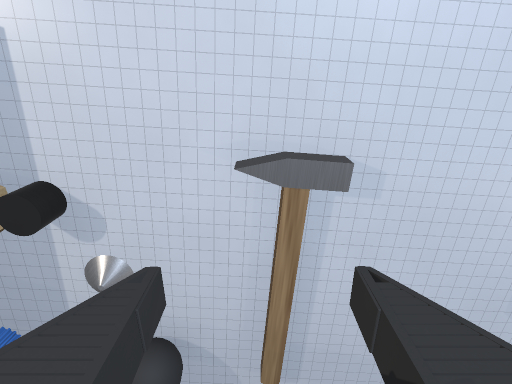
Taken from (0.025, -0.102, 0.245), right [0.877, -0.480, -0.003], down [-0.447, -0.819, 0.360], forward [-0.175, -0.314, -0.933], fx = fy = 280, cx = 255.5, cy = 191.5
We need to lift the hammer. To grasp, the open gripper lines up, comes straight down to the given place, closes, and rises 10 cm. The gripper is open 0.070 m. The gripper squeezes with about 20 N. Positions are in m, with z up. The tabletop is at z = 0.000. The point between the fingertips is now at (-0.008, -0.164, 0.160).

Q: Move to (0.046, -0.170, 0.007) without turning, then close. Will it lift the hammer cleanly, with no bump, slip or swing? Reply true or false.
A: false

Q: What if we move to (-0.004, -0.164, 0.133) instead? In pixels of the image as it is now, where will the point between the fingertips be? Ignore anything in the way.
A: (265, 242)

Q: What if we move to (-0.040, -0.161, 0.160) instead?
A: (181, 312)

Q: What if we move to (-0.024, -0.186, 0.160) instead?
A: (250, 339)

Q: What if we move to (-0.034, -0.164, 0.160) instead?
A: (199, 310)

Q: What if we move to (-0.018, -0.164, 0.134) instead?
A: (238, 256)

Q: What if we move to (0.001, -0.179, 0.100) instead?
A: (283, 229)

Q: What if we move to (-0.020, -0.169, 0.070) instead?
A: (245, 209)
